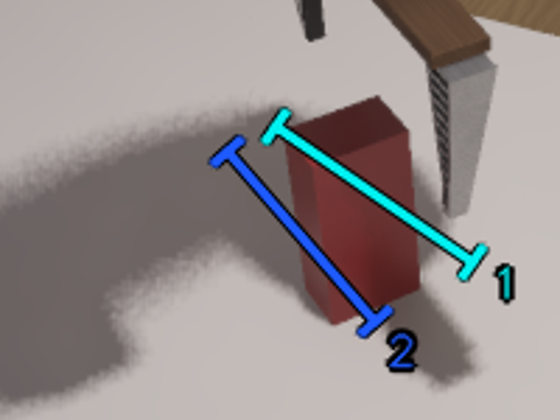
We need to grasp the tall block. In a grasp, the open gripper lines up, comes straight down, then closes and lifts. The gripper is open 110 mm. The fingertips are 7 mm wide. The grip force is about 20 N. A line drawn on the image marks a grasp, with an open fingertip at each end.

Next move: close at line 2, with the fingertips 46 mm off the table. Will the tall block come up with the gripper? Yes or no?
No
